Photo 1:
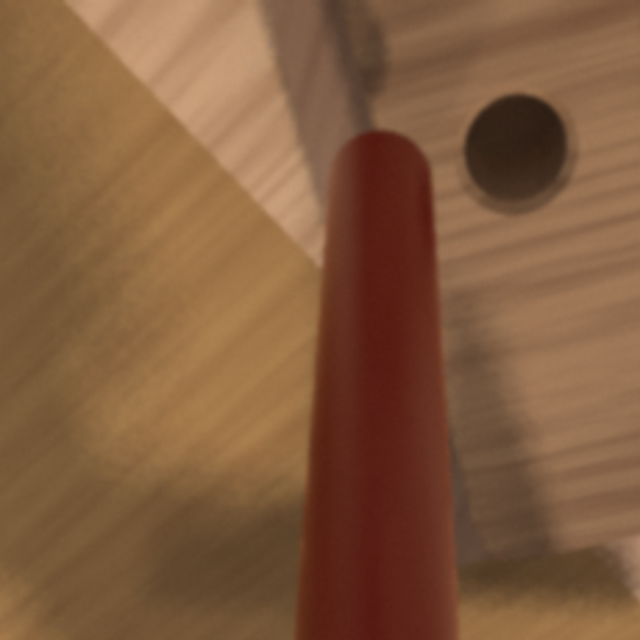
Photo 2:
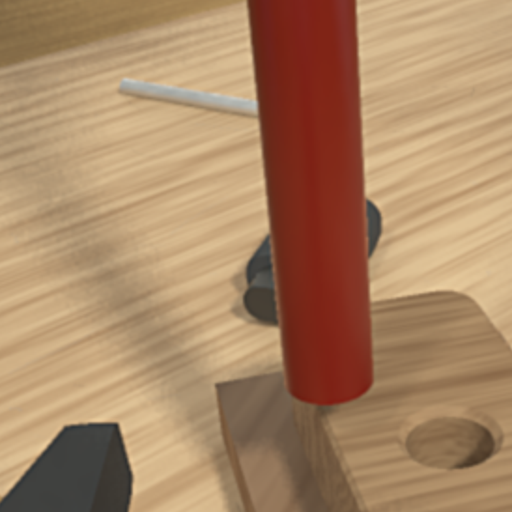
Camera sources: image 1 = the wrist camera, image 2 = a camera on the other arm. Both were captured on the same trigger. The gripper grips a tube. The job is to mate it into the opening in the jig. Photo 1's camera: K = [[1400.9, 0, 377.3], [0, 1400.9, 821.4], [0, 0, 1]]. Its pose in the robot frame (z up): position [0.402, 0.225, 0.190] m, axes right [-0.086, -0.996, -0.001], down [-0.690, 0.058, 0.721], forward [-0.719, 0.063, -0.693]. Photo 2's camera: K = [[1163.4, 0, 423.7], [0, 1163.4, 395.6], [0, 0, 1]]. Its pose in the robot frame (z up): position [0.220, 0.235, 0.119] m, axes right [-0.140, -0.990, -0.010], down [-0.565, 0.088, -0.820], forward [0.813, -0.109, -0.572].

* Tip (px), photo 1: [380, 184]
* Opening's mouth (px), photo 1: [516, 152]
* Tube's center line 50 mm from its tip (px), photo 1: [378, 425]
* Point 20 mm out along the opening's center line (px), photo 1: [529, 229]
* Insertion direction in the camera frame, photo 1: [0.00, -0.72, 0.69]
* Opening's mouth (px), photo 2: [450, 436]
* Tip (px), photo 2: [329, 379]
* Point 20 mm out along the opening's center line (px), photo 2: [450, 303]
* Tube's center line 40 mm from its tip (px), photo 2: [306, 65]
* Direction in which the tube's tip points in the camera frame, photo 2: [0.01, 0.83, 0.56]
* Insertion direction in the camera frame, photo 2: [0.01, 0.82, 0.57]
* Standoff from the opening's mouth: 9.4 mm
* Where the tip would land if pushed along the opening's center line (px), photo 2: [333, 439]
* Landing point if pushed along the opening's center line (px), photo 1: [380, 150]
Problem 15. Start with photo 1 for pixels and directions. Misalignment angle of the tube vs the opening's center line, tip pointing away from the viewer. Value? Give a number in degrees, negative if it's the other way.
0.6
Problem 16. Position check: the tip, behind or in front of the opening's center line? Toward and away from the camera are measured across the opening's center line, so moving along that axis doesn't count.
In front
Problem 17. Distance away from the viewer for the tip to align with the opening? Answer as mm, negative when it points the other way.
2.1
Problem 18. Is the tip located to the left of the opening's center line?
Yes
